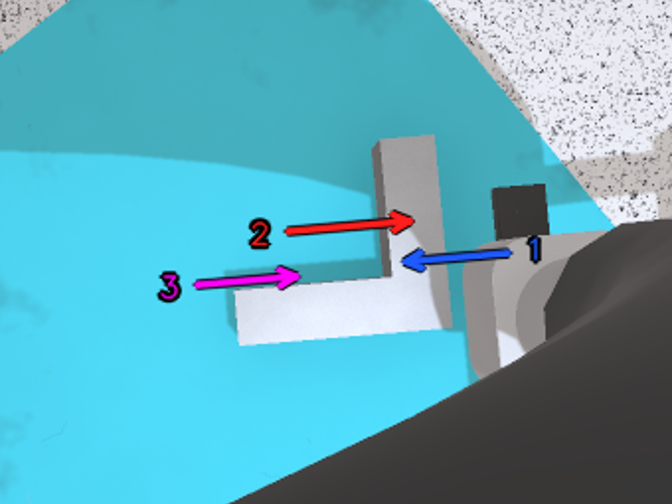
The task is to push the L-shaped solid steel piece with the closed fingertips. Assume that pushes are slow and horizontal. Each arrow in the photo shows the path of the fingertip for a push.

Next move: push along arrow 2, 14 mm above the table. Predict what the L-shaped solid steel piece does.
It slides, and turns clockwise by about 10° (seen from above).
